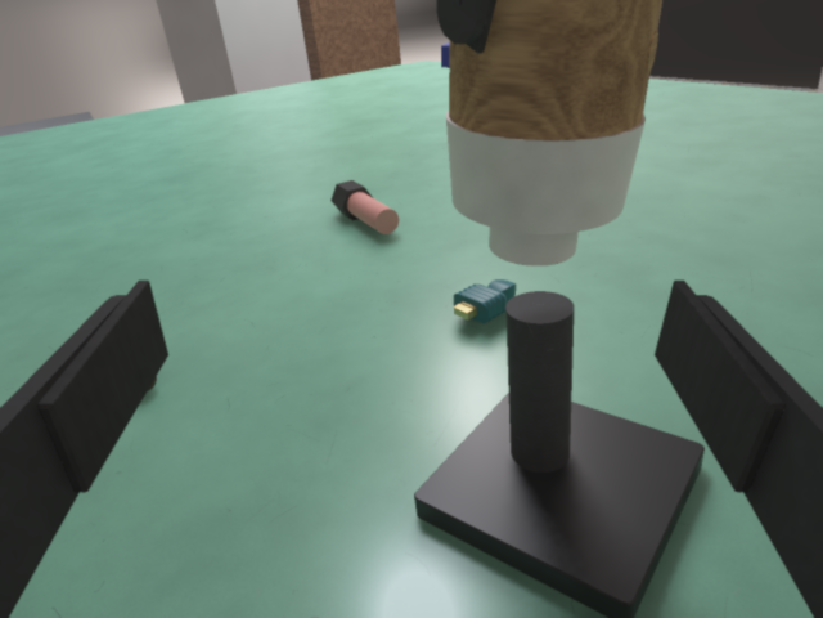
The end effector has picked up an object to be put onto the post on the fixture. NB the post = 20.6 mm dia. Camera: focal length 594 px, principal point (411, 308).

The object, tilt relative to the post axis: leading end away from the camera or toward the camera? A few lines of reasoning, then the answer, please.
If it were straight, the object would be seen about 67° from end-on
It's seen about 65° from end-on
Its top leans 67 - 65 = 2° toward the camera, so its leading end points away from the camera
=> away
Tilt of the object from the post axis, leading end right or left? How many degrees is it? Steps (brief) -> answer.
Leading end at (531, 246)
50 mm back along its center line: (547, 61)
If it were straight, that would be at (530, 61)
The difference has a component of 17.1 px right
At about 4.16 px/mm, that's 17.1 / 4.16 = 4.1 mm
Its top leans asin(4.1 / 50) = 5° that way, so its leading end points left
=> 5 deg left
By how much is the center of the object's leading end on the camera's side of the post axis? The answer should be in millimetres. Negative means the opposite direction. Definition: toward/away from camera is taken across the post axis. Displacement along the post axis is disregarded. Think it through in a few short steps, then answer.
Leading end at (531, 246), post at (539, 306)
Gap along the axis ≈ 20.7 mm
Pushed straight on, it lands at (532, 309)
Its miss has a component of 3.0 px toward the camera
Scale that way ≈ 1.59 px/mm
Offset = 3.0 / 1.59 = 1.9 mm
=> 1.9
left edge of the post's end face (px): (505, 306)
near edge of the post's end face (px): (539, 323)
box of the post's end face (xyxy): [506, 291, 574, 323]
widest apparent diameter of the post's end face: 68 px
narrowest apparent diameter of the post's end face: 32 px
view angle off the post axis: 61 deg
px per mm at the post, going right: 3.3
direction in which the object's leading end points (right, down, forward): [0.03, 0.85, 0.52]
